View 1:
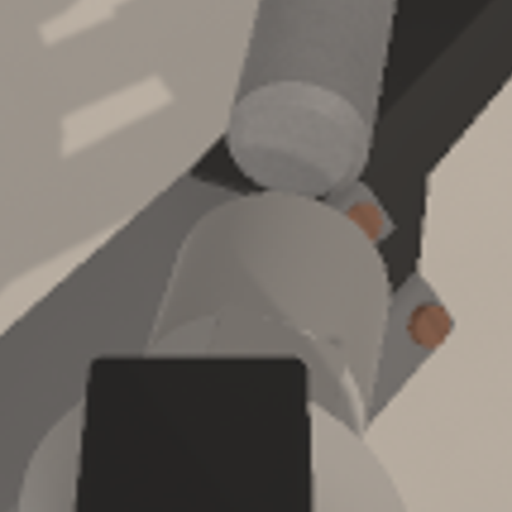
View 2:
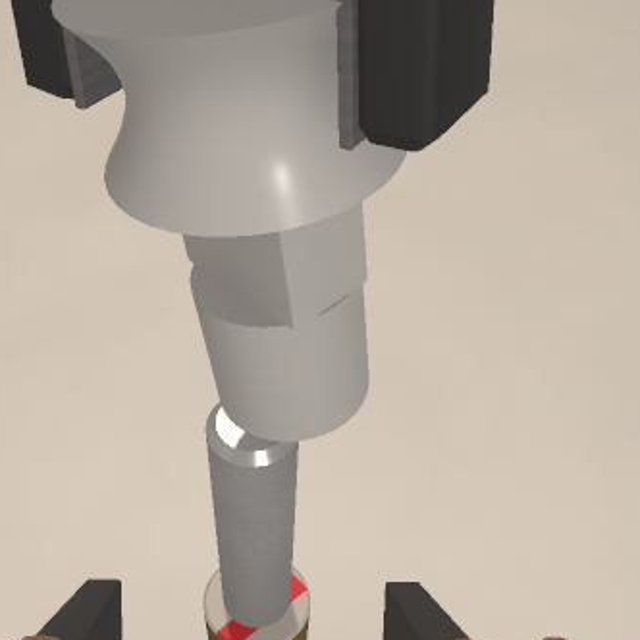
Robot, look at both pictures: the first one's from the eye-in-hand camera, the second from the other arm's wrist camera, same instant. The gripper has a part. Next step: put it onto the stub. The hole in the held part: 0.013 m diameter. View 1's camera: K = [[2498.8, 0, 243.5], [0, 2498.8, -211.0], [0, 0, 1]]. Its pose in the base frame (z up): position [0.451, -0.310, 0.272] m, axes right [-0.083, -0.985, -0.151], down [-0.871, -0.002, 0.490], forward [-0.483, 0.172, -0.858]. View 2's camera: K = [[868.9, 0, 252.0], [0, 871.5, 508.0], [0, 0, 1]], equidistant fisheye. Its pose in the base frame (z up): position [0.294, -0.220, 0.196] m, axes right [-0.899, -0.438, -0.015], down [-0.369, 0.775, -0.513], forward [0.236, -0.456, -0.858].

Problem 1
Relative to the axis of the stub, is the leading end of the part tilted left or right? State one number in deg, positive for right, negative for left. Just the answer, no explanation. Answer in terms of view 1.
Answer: 2
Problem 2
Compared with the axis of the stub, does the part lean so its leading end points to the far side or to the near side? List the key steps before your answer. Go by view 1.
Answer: Leading end at (282, 285)
10 mm back along its center line: (263, 355)
If it were straight, that would be at (264, 370)
The difference has a component of 13.6 px to the near side
At about 9.67 px/mm, that's 13.6 / 9.67 = 1.4 mm
Its rear end leans asin(1.4 / 10) = 8° that way, so its leading end points to the far side
Answer: Far side
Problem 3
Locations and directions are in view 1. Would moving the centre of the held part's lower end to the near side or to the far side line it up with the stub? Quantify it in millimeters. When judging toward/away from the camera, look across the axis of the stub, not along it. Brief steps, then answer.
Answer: View 1: leading end at (282, 285), stub at (295, 150)
View 2: leading end at (293, 384), stub at (252, 421)
Let g be the gap along the axis, d the offset away from view 1's camera, and s the offset to the right in view 1
s ≈ 1.3 mm
In view 1 it looks 10.7 mm out along the axis: 0.62 g + 0.78 d = 10.7
In view 2 it looks 4.1 mm out along the axis: 0.6 g - 0.52 d + 0.61 s = 4.1
Solving: g = 10.3 mm, d = 5.5 mm
Answer: Near side, 5.5 mm
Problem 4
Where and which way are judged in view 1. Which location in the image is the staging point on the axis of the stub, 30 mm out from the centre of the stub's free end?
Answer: (240, 403)
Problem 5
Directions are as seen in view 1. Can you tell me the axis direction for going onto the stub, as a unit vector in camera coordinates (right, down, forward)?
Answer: [0.15, -0.49, 0.86]
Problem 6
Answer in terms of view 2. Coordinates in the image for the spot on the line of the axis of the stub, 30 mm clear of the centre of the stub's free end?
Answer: (247, 243)
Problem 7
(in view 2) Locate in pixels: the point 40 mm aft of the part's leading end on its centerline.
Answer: (241, 70)
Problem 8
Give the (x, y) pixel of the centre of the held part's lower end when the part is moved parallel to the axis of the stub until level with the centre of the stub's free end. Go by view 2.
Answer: (291, 437)
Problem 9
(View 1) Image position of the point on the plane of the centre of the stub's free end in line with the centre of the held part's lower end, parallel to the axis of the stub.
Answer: (299, 203)
